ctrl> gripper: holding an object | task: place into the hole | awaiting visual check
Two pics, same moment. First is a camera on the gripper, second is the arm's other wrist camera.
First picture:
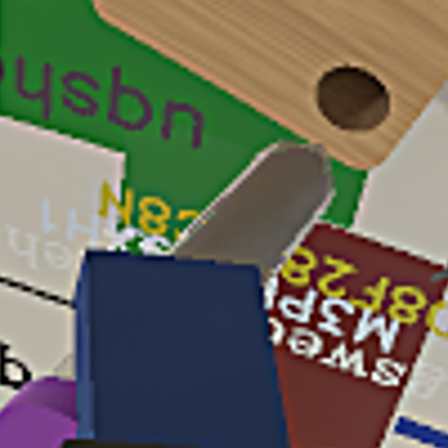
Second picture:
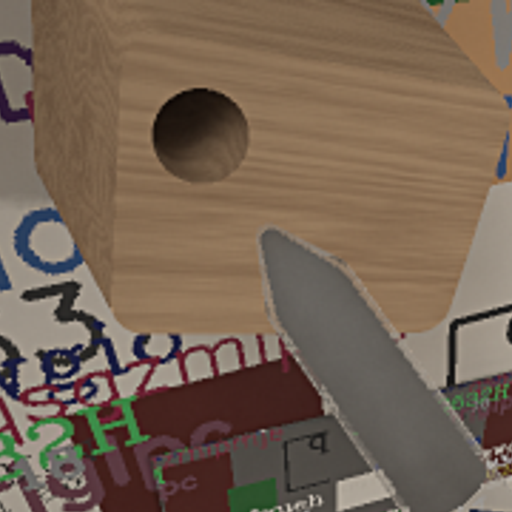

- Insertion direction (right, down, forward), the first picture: [0.33, -0.72, 0.61]
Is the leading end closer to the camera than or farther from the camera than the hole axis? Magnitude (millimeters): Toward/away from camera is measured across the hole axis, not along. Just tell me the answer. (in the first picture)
Closer, 1.4 mm
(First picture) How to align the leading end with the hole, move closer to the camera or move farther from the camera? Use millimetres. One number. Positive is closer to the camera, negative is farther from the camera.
-1.4
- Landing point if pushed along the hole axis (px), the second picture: (210, 146)
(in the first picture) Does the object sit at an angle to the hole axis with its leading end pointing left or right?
Right
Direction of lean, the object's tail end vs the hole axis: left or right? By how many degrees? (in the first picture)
Left, 7°
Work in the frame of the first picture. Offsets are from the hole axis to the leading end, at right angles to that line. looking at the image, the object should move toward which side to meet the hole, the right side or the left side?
the right side
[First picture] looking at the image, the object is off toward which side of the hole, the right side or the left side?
the left side
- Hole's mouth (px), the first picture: (352, 99)
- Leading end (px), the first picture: (318, 152)
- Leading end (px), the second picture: (266, 233)
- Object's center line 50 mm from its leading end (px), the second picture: (438, 476)
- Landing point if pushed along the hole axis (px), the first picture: (349, 91)
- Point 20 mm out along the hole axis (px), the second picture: (249, 211)
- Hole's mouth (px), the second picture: (202, 137)
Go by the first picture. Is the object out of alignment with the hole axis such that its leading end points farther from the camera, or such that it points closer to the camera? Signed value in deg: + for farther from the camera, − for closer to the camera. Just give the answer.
7
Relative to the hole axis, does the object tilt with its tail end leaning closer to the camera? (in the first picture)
Yes
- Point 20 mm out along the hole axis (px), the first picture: (326, 150)
